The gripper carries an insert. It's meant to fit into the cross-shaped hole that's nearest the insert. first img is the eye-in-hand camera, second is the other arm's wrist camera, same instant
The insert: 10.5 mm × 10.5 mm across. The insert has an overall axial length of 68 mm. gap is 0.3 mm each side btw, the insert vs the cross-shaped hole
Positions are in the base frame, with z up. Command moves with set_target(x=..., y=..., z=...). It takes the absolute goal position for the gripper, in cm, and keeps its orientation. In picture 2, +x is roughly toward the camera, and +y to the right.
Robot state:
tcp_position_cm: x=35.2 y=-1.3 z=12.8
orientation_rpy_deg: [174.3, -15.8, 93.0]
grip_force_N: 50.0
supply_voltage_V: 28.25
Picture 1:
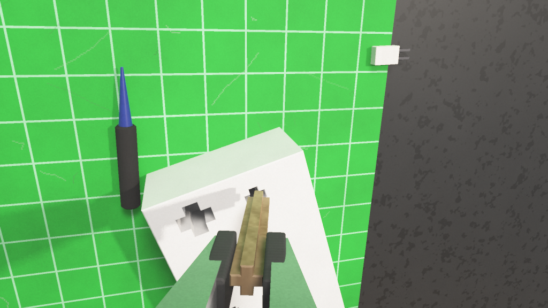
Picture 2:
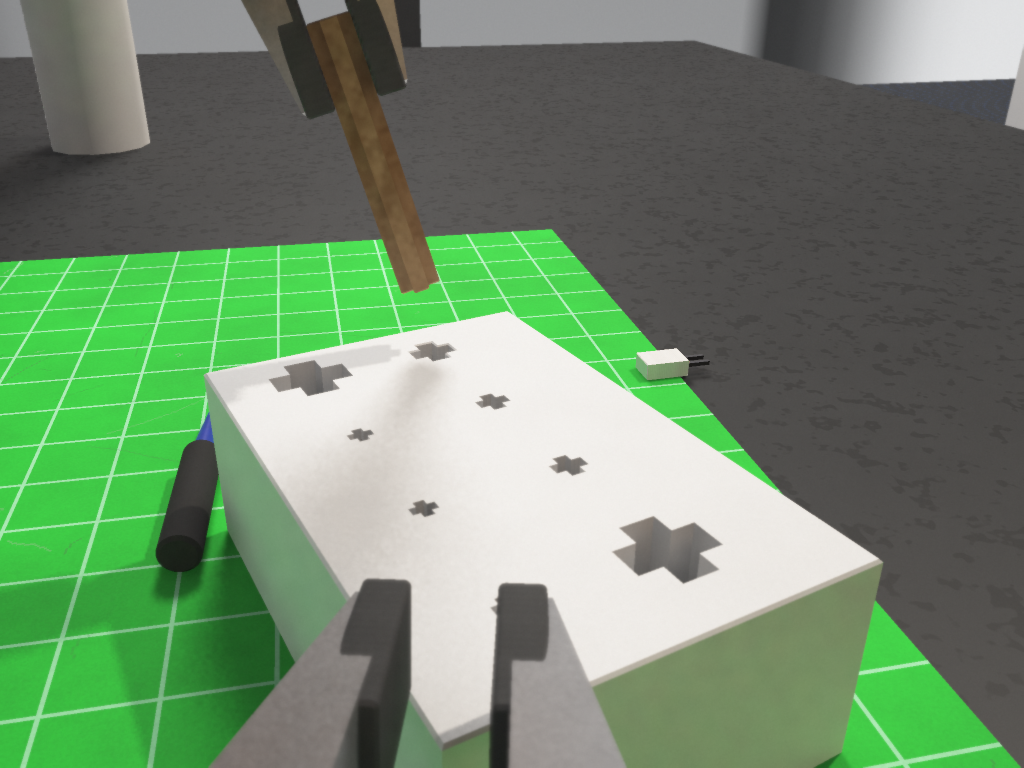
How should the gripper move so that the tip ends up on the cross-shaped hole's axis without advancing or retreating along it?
set_target(x=35.8, y=-1.1, z=12.8)
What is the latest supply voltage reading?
28.25 V
